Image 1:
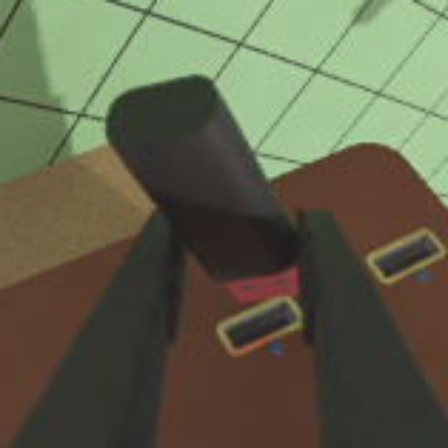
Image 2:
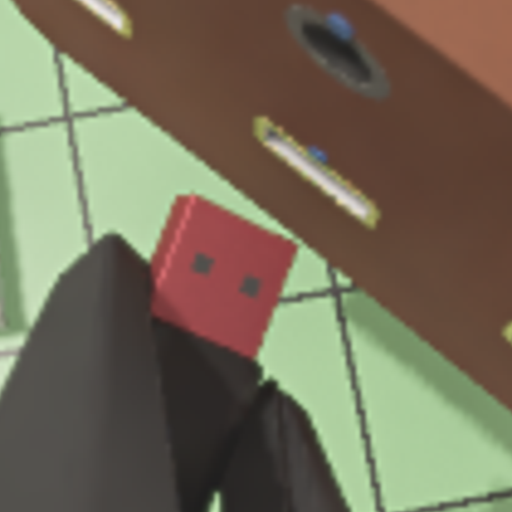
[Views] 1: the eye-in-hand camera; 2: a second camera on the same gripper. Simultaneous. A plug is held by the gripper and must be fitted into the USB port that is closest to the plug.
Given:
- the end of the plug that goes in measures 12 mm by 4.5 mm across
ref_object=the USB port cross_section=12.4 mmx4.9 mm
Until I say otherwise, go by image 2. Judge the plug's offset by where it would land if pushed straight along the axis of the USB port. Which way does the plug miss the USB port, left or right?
left
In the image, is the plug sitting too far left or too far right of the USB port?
Left
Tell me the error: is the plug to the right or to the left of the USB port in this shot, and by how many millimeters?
To the left, 2.6 millimeters
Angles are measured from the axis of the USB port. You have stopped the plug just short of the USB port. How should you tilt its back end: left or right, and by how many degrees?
Left, 19°
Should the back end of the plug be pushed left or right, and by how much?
Left, 19°
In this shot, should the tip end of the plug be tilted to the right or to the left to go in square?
It should be tilted to the right.
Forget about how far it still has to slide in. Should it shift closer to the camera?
Yes
